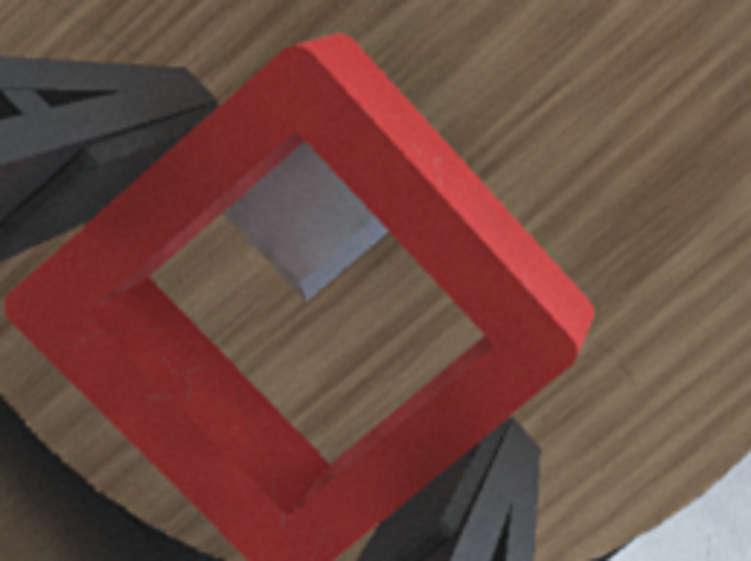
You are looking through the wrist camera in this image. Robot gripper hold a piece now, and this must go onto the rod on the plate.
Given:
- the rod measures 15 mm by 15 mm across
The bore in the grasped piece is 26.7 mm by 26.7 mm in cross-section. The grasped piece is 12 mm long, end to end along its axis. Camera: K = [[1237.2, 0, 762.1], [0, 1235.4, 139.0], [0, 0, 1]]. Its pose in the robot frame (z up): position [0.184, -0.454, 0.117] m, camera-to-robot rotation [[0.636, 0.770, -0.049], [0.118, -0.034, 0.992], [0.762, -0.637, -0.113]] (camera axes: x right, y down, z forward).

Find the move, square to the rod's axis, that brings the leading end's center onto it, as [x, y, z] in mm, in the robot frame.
[-8.5, -1.6, 2.1]
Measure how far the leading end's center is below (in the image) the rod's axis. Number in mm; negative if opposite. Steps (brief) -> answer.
Leading end at (334, 292), rod at (301, 209)
Gap along the axis ≈ 3.1 mm
Pushed straight on, it lands at (344, 283)
Its miss has a component of 73.6 px toward the bottom of the picture
Scale that way ≈ 9.3 px/mm
Offset = 73.6 / 9.3 = 7.9 mm
So: 7.9
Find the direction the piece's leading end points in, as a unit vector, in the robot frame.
[-0.19, 0.98, 0.00]
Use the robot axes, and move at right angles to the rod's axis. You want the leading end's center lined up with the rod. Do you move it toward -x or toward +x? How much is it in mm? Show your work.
Move to the right ≈ -4.0 mm, along [0.64, 0.12, 0.76]
Move toward the bottom of the picture ≈ -7.9 mm, along [0.75, 0.14, -0.65]
x: -4.0 × 0.64 + -7.9 × 0.75 = -8.5 mm
So: 8.5 mm -x
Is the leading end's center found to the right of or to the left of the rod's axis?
Right
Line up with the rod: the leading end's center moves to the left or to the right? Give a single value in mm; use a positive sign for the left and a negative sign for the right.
4.0
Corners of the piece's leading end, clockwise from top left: (64, 270), (341, 25), (602, 313), (328, 539)
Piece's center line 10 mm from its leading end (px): (298, 323)
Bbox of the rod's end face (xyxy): [225, 136, 376, 281]
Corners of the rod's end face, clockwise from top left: (225, 203), (302, 136), (376, 215), (300, 281)
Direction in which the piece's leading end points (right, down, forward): [0.00, -0.18, 0.98]
